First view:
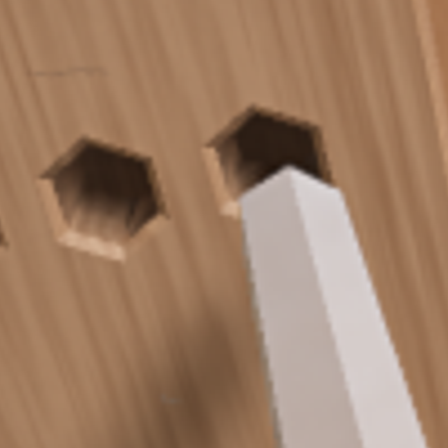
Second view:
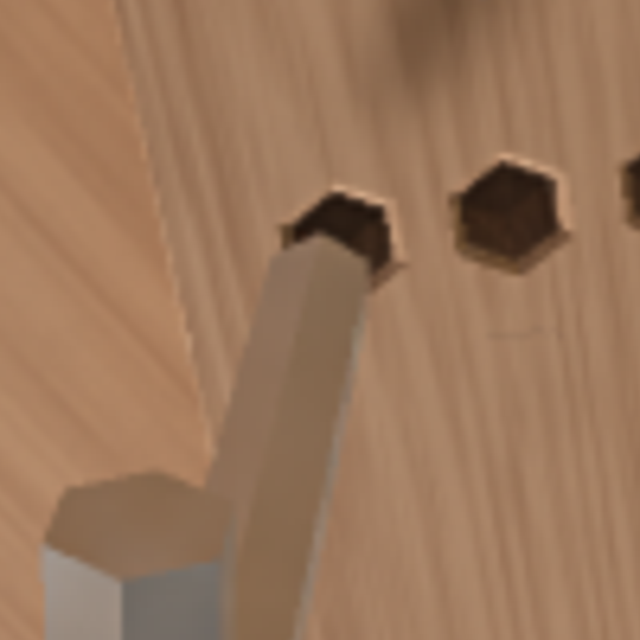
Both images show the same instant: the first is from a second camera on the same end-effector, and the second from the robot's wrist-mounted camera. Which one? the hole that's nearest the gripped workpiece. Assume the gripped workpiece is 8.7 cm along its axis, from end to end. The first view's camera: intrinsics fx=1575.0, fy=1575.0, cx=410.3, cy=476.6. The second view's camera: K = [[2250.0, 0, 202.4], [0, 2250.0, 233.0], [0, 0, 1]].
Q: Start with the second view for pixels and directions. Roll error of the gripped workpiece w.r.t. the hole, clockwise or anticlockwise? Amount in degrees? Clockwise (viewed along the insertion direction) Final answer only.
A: clockwise, 11°

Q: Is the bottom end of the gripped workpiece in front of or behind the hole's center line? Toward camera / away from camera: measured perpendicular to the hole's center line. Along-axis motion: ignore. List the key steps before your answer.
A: The second view: leading end at (320,281), hole at (343,245)
The first view: leading end at (290,219), hole at (268,169)
Let g be the gap along the axis, d the offset away from the second view's camera, and s the offset to the right in the second view
s ≈ -2.3 mm
In the second view it looks 2.8 mm out along the axis: 0.4 g + 0.91 d + 0.01 s = 2.8
In the first view it looks 3.6 mm out along the axis: 0.38 g - 0.86 d + 0.34 s = 3.6
Solving: g = 9.3 mm, d = -1.0 mm
=> in front

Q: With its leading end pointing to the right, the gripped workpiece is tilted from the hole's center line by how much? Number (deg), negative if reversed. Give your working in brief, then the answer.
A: Leading end at (320,281)
50 mm back along its center line: (236,627)
If it were straight, that would be at (358,605)
The difference has a component of 124.0 px to the left
At about 15.53 px/mm, that's 124.0 / 15.53 = 8.0 mm
Its tail end leans asin(8.0 / 50) = 9° that way, so its leading end points to the right
=> 9

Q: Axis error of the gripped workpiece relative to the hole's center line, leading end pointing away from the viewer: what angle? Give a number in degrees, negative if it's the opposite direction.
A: -1

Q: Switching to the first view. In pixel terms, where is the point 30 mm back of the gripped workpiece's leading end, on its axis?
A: (331,383)

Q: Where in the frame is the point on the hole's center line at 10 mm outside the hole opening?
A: (259,215)

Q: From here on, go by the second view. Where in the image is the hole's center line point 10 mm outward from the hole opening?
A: (349,292)

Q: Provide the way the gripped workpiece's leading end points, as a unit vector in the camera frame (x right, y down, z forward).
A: [0.16, -0.43, 0.89]

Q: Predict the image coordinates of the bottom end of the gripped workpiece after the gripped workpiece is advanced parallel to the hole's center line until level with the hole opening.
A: (315,238)

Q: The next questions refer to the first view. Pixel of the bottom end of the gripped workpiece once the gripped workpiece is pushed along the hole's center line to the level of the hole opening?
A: (297,177)

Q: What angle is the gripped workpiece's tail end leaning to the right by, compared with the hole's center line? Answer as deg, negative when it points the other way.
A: 8
